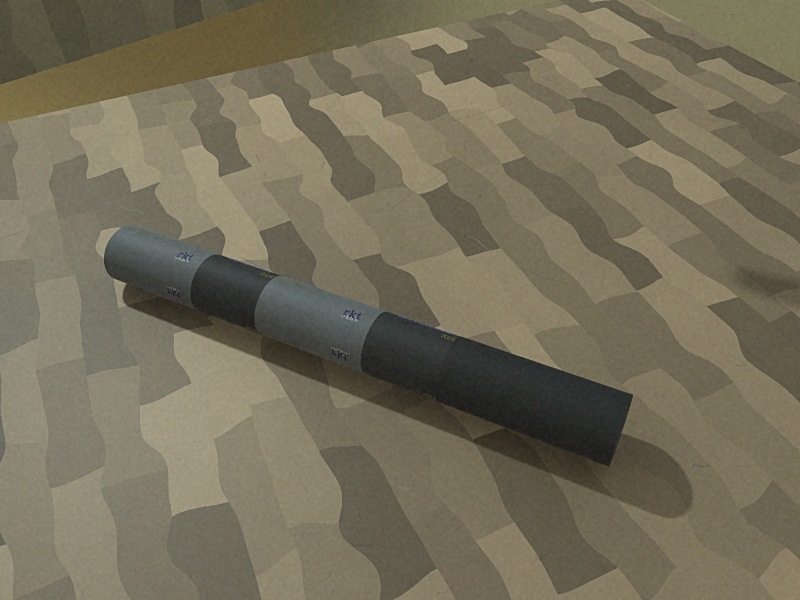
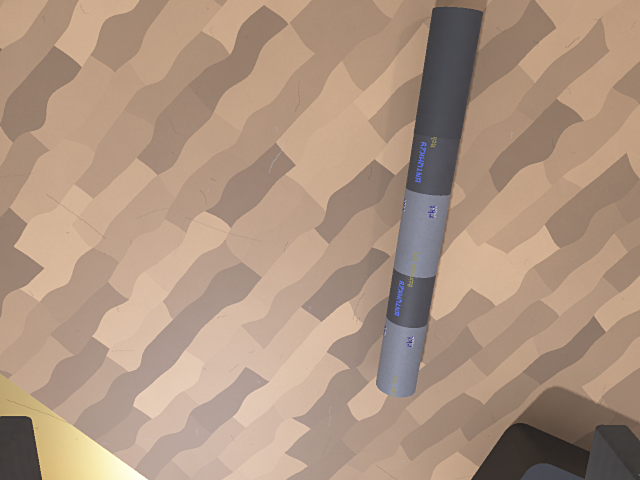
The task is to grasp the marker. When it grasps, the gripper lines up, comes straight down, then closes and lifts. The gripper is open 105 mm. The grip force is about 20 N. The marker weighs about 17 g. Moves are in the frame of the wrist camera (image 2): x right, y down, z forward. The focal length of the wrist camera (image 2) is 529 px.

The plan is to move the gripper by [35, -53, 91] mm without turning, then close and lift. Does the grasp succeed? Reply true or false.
true

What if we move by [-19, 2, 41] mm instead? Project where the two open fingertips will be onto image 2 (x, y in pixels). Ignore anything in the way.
[50, 398] and [441, 404]
